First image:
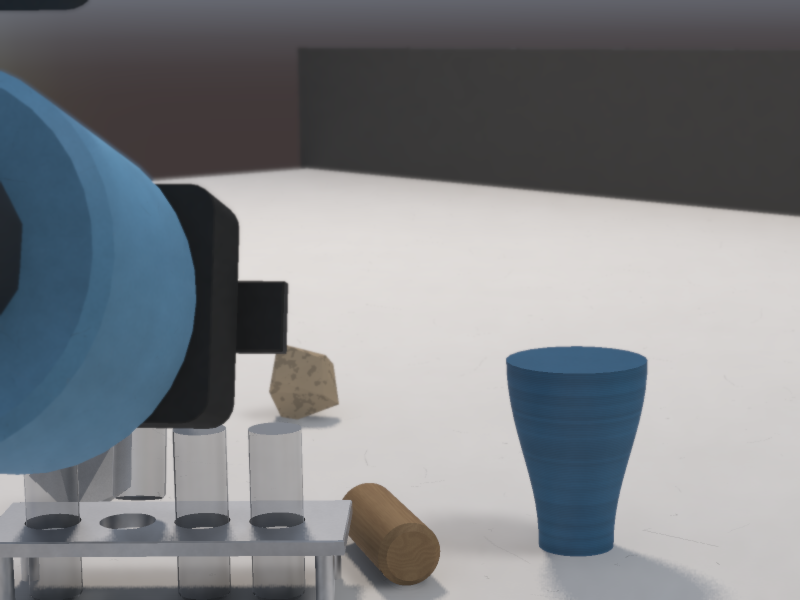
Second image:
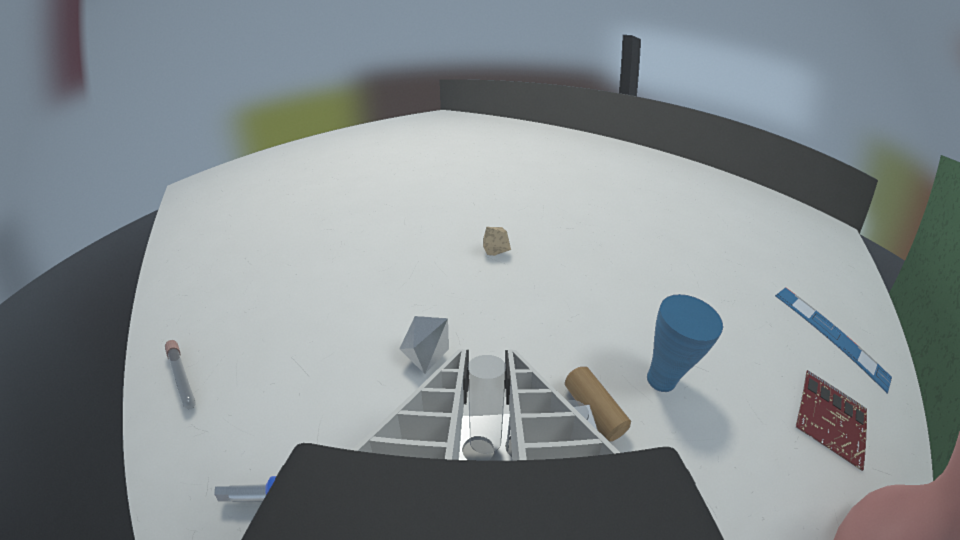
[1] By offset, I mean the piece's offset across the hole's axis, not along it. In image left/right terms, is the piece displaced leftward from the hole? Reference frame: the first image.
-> No
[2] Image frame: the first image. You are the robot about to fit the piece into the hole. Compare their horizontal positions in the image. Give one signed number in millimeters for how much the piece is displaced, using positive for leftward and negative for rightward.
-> -3 mm
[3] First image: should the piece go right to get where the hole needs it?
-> no
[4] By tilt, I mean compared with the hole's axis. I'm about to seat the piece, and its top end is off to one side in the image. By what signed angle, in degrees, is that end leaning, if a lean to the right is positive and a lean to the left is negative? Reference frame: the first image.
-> 3°
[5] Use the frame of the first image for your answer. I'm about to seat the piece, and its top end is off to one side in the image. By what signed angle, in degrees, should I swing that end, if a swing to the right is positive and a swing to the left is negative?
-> -3°
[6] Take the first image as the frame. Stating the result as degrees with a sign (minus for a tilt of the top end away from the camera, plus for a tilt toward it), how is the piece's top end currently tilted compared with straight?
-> -10°
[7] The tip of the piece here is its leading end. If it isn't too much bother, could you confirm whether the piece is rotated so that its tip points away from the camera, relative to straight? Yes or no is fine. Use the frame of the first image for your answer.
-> No
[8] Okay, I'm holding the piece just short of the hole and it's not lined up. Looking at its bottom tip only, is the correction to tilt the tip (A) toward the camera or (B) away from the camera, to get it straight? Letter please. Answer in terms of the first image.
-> B
